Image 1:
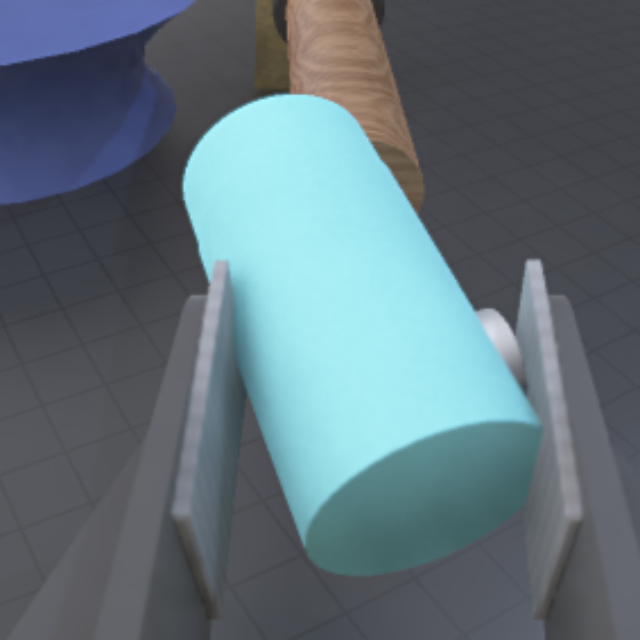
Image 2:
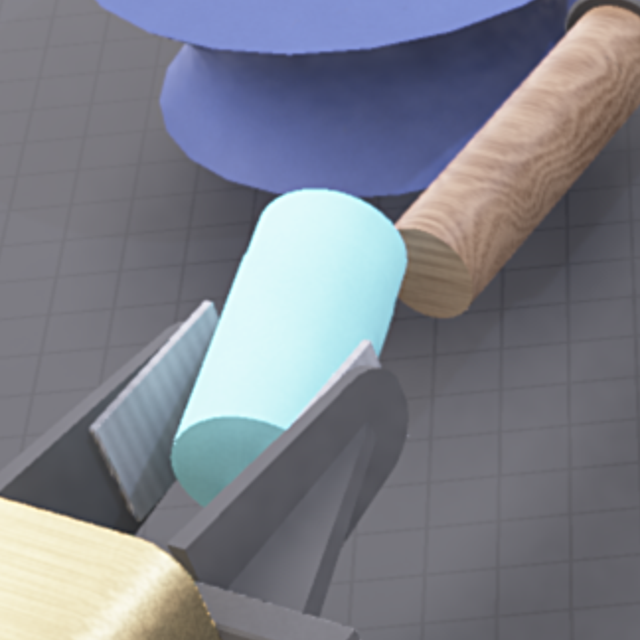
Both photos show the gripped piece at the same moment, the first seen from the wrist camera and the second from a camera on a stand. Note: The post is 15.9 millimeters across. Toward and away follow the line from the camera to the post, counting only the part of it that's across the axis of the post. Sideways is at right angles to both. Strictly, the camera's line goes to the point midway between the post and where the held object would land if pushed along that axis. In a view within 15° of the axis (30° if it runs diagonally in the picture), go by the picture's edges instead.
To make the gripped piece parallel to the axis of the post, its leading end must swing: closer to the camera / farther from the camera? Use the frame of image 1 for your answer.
Farther
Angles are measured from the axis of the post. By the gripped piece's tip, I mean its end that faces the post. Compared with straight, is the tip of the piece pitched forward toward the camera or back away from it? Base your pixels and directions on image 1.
The tip is pitched forward toward the camera.
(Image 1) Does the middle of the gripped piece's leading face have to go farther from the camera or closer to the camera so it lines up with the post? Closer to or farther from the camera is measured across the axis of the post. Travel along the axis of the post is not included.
Farther
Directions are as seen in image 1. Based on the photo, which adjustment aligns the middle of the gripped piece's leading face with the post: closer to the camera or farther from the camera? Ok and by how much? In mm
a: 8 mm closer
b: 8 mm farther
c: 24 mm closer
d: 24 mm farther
b
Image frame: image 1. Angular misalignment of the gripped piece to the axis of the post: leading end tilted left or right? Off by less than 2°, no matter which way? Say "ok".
Left
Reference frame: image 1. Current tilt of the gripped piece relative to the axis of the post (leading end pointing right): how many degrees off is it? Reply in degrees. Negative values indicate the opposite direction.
-14
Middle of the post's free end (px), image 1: [361, 195]
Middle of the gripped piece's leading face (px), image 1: [276, 173]
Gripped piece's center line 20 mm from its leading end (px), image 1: [333, 295]
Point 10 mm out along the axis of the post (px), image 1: [369, 241]
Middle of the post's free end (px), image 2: [425, 273]
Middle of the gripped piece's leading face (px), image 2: [332, 245]
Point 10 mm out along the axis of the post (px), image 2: [391, 312]
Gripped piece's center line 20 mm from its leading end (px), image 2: [298, 342]
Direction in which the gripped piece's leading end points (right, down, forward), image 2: [0.15, -0.72, 0.68]
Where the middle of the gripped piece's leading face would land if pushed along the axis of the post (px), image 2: [354, 221]
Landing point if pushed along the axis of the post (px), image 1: [276, 146]
